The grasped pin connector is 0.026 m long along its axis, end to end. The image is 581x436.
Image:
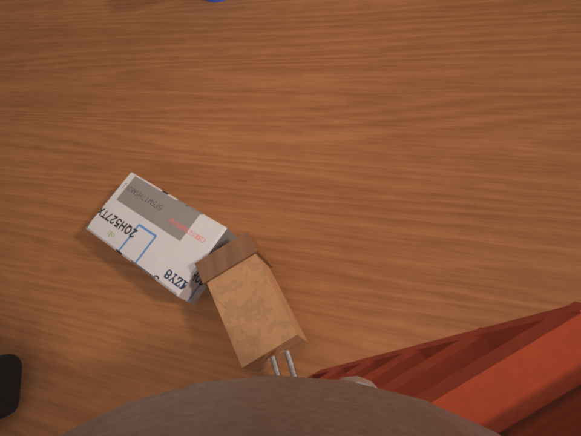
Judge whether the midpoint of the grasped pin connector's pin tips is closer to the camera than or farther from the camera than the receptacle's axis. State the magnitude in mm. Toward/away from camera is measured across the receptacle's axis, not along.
6.8 mm closer
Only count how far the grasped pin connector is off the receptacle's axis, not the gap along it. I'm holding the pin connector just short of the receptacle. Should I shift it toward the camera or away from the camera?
I should shift it away from the camera.
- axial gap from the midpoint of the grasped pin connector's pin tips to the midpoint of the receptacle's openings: 2.0 mm
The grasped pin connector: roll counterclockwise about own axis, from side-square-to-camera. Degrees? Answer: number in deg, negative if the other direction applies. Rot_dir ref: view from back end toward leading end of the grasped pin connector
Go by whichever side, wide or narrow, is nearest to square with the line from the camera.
13.5
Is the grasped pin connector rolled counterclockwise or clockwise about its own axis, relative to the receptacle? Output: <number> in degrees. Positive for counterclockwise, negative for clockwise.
0.0
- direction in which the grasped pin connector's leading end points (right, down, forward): [-0.31, -0.82, 0.48]
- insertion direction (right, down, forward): [-0.44, -0.74, 0.50]
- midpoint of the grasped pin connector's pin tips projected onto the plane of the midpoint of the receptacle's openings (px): (275, 346)
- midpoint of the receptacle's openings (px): (276, 354)
